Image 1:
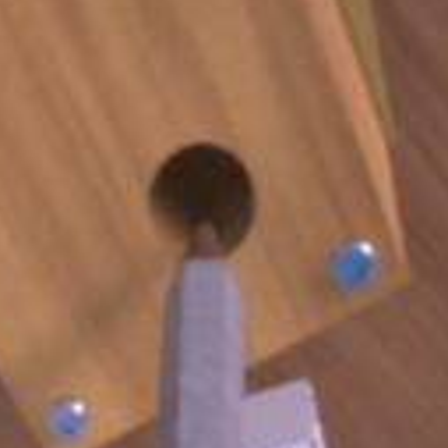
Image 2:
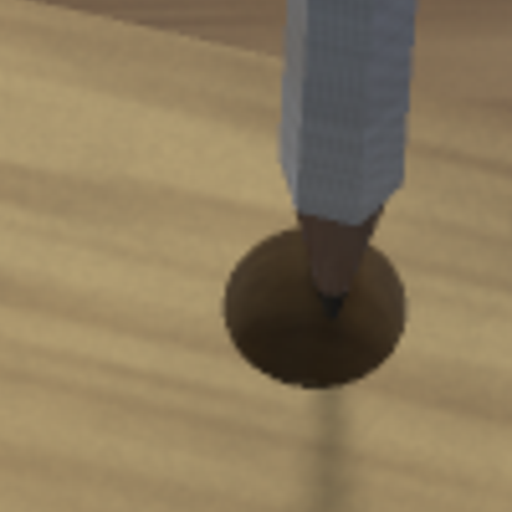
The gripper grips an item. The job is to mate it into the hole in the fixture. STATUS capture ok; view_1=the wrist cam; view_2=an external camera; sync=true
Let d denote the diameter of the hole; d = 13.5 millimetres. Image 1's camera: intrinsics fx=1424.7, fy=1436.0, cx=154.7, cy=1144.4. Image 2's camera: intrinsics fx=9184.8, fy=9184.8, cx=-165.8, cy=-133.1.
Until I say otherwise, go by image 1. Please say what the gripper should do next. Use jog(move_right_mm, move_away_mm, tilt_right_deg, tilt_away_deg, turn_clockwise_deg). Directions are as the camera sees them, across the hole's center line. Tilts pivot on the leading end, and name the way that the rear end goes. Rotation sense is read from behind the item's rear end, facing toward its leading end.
jog(-0.3, -1.3, 0, 0, 0)
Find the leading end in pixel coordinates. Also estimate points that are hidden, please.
[204, 217]
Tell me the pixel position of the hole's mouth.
[201, 205]
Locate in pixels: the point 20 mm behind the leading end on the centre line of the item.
[202, 290]
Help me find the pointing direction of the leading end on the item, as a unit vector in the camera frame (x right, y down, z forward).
[0.03, -0.81, 0.59]
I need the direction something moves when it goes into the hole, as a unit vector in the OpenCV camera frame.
[0.03, -0.81, 0.59]
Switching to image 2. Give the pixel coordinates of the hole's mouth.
[315, 307]
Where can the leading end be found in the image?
[331, 314]
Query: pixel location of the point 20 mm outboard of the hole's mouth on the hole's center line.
[323, 175]
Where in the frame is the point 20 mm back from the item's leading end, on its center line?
[339, 182]
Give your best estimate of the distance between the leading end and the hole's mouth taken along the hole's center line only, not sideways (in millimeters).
0.1
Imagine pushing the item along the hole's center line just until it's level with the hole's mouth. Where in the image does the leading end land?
[331, 315]
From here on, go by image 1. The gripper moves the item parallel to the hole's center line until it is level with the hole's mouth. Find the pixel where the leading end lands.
[204, 216]
